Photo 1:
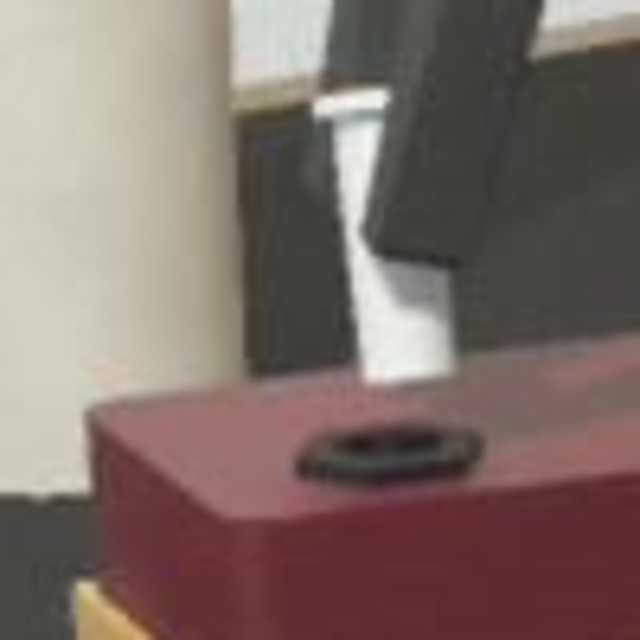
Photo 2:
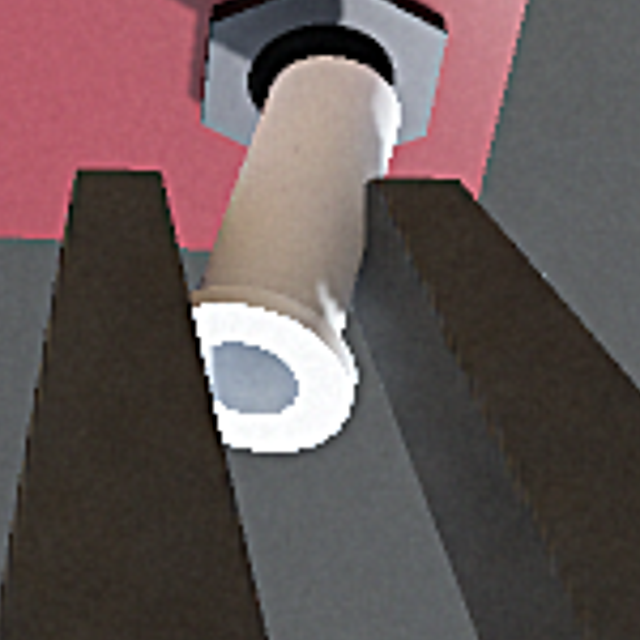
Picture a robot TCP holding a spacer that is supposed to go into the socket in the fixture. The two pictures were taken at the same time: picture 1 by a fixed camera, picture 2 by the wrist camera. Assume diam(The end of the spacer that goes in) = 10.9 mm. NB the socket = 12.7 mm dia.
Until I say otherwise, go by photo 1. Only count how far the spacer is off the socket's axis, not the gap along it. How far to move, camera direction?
0.6 mm toward the camera.
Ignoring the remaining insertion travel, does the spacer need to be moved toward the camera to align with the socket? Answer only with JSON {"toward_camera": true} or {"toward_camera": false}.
{"toward_camera": true}
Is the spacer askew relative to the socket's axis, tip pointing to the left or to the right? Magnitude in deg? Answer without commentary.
4° right
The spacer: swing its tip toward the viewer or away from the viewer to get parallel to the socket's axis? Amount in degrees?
13° away
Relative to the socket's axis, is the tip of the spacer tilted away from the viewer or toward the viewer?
Toward
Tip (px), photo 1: [411, 377]
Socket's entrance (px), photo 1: [389, 443]
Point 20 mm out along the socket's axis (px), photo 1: [380, 275]
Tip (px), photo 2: [333, 108]
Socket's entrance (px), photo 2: [320, 80]
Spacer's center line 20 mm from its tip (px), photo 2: [284, 261]
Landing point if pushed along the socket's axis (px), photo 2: [328, 54]
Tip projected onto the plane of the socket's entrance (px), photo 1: [414, 441]
